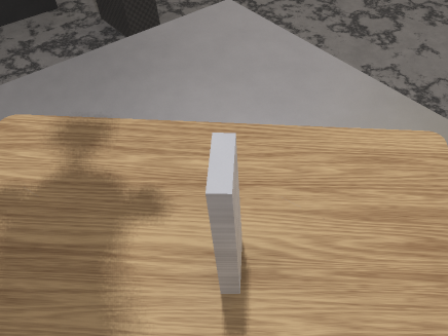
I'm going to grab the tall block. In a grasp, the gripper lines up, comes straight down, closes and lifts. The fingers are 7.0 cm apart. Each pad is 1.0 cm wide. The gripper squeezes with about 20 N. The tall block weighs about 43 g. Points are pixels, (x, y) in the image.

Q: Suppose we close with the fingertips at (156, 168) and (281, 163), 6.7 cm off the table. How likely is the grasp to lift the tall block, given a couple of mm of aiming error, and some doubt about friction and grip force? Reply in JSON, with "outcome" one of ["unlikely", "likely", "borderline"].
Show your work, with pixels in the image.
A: Way in: clear.
The fingers overlap it by 2.5 cm from their tips.
Width at the pads: 1.2 cm
Once gripped, the pads press on it head-on.
Weight: about 43 g
Center of mass: (227, 220), 2.1 cm horizontally from the middle of where it's gripped
The pads can hold that.
Answer: {"outcome": "likely"}
